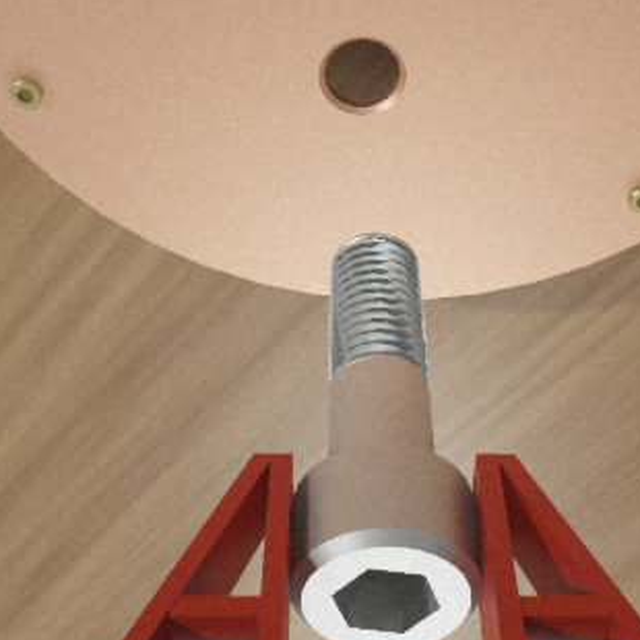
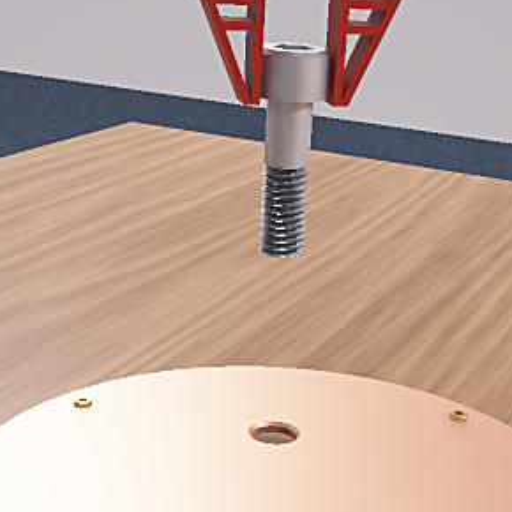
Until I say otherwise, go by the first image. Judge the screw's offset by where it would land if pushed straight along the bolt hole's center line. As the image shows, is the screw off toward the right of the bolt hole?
Yes
